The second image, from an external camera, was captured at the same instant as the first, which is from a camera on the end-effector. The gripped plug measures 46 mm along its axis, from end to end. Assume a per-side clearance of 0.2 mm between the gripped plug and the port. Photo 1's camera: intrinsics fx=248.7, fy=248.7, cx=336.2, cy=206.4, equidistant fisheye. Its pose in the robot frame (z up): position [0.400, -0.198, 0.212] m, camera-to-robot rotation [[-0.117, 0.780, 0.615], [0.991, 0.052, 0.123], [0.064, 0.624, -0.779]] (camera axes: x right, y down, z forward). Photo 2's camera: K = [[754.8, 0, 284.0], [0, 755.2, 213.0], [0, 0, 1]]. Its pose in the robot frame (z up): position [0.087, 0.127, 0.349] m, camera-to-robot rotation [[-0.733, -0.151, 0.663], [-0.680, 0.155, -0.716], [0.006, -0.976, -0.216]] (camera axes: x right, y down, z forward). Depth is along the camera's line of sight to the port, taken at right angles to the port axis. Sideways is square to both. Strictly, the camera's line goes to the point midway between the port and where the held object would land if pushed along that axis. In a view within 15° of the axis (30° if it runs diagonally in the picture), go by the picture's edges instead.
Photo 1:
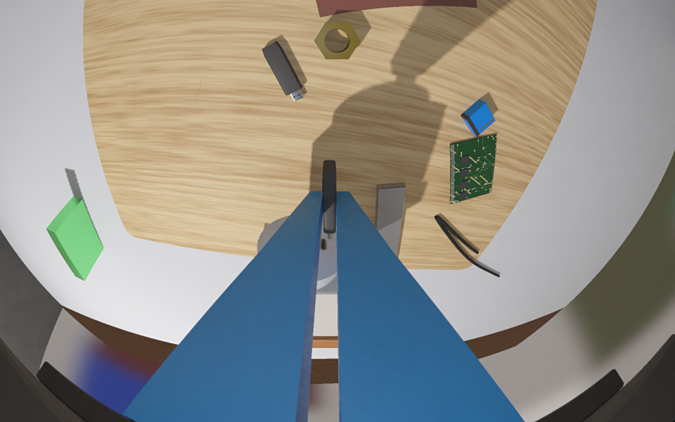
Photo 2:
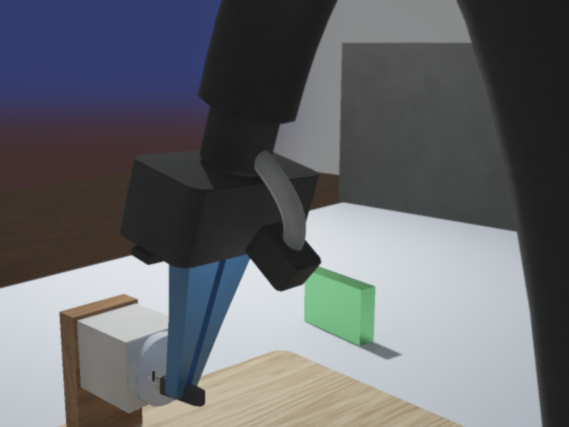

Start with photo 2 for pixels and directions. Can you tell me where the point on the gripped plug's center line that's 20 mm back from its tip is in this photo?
(175, 389)

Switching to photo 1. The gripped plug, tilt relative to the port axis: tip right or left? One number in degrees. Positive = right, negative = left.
6

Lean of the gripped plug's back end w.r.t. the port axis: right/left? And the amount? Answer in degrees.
6° left

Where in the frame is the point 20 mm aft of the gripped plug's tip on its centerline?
(329, 208)

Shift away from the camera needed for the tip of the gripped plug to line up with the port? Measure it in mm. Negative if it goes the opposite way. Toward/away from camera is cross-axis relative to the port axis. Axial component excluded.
-1.7

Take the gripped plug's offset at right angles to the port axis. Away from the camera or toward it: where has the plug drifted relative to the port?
Away from it

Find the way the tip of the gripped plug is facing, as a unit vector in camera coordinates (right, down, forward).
[-0.01, 0.77, 0.64]

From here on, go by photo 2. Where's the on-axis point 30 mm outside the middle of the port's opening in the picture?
(179, 388)

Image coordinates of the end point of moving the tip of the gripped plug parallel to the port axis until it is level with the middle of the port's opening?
(149, 379)

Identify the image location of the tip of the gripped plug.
(155, 382)

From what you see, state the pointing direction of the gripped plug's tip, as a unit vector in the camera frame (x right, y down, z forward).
[-0.80, -0.11, 0.59]

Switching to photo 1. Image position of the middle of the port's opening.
(323, 244)

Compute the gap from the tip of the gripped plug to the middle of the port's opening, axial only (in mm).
7.1

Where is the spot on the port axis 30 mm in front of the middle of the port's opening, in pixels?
(328, 204)

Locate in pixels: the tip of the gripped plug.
(330, 234)

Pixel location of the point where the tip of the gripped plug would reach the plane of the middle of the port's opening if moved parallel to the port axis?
(328, 242)

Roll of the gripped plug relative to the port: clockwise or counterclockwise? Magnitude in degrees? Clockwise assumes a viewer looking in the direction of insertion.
3° clockwise

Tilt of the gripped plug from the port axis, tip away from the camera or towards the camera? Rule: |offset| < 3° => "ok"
ok

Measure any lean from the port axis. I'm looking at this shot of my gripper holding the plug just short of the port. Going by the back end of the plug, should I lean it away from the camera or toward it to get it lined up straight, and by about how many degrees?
Away from the camera, 2°

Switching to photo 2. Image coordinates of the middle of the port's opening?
(153, 376)

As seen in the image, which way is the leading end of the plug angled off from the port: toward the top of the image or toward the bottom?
bottom

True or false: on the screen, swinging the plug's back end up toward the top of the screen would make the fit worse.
True

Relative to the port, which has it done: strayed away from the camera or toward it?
toward

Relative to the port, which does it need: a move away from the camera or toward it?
away
